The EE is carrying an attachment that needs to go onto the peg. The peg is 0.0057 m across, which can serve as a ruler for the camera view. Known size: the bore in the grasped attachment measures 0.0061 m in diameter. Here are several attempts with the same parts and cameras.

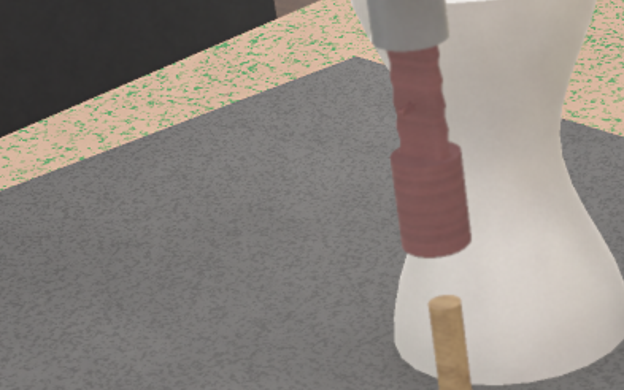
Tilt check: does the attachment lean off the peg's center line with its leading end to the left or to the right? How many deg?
0 degrees
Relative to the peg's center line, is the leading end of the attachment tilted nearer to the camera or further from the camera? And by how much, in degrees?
0 degrees
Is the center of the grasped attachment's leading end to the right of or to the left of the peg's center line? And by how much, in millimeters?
0 mm
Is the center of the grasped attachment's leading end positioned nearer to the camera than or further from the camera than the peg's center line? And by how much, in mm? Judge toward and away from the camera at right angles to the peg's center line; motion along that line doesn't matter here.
0 mm
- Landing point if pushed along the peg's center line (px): (444, 302)
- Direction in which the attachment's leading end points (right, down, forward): [0.05, 0.89, 0.45]

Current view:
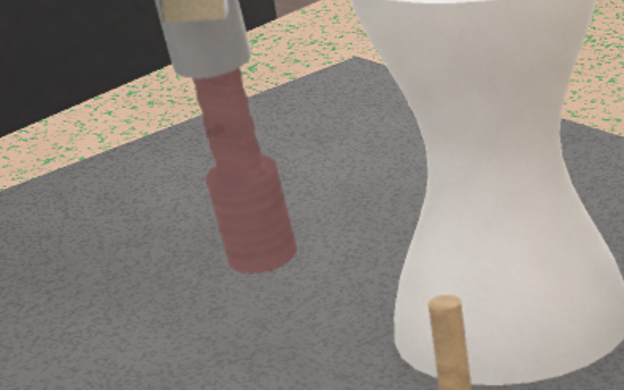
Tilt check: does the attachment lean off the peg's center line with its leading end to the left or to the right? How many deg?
4 degrees right
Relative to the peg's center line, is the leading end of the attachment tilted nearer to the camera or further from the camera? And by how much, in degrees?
4 degrees further
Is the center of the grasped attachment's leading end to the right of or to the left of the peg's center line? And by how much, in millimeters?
29 mm left
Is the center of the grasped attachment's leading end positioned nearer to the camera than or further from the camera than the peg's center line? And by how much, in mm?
8 mm further
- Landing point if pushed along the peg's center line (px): (271, 306)
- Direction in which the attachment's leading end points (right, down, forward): [0.11, 0.85, 0.52]

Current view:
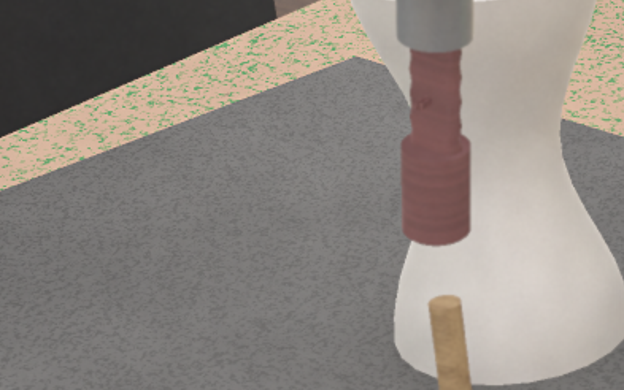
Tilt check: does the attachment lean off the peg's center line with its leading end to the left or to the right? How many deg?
6 degrees left
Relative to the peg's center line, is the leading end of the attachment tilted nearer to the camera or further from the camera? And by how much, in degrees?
7 degrees further
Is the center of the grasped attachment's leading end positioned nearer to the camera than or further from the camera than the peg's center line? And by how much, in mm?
7 mm further
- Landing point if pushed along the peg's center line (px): (443, 283)
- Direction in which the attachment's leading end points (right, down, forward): [-0.07, 0.84, 0.54]

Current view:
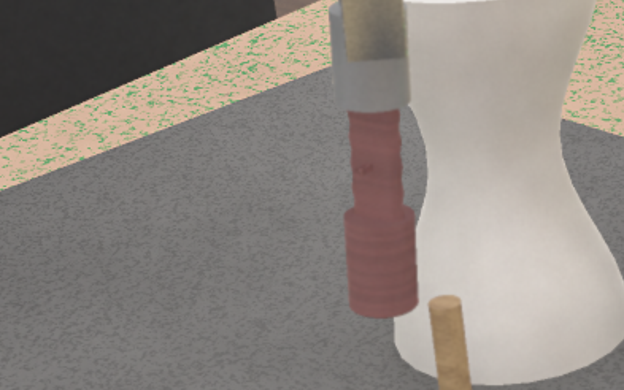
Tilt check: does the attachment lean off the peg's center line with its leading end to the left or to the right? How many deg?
4 degrees left
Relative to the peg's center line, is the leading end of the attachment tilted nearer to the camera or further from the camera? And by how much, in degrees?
2 degrees nearer
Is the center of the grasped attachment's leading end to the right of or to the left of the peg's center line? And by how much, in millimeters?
10 mm left
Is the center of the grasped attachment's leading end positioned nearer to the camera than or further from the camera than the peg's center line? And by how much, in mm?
0 mm
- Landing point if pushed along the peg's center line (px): (385, 310)
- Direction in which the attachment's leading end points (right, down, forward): [-0.02, 0.91, 0.41]
